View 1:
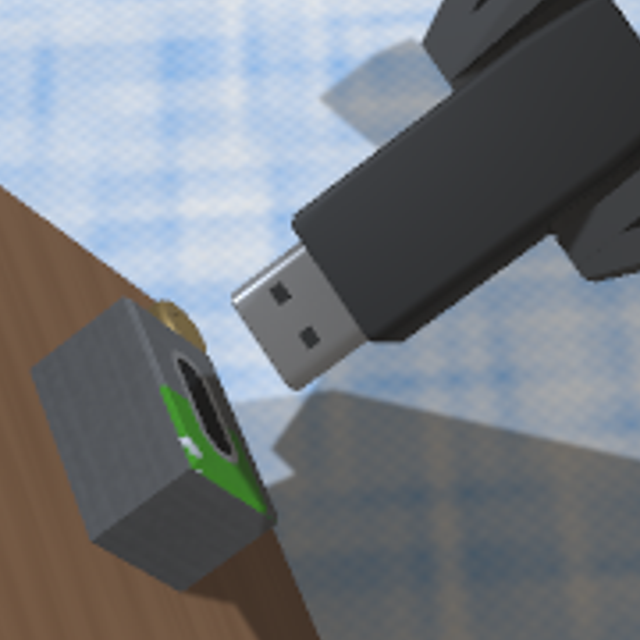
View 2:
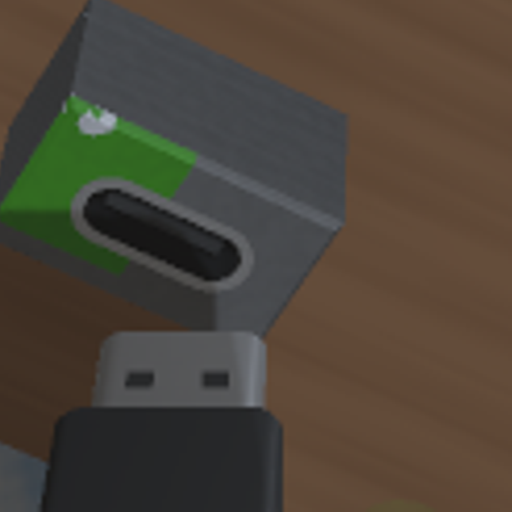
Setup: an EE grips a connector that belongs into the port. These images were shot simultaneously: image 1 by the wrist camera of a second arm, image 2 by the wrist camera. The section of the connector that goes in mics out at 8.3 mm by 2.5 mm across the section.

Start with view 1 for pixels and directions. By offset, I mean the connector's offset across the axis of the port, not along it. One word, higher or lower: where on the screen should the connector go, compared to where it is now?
lower

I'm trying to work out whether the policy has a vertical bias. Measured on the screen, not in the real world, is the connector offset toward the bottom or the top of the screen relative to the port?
Top

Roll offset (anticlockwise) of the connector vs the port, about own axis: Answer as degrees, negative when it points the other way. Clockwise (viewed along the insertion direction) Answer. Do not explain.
+30

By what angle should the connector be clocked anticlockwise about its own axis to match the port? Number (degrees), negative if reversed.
-30

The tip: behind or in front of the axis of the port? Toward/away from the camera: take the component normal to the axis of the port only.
Behind

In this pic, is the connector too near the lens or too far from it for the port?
Too far

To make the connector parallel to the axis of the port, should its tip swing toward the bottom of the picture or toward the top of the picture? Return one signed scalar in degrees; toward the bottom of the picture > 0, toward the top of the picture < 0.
0
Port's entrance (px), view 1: (204, 406)
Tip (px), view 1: (262, 344)
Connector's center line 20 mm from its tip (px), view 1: (495, 169)
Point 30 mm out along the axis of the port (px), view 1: (559, 141)
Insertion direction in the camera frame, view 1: [-0.79, 0.56, 0.26]
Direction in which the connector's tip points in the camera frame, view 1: [-0.79, 0.56, 0.26]
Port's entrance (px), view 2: (162, 234)
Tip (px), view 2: (184, 347)
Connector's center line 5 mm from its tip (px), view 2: (175, 427)
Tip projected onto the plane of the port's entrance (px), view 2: (193, 271)
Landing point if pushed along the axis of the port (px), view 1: (204, 388)
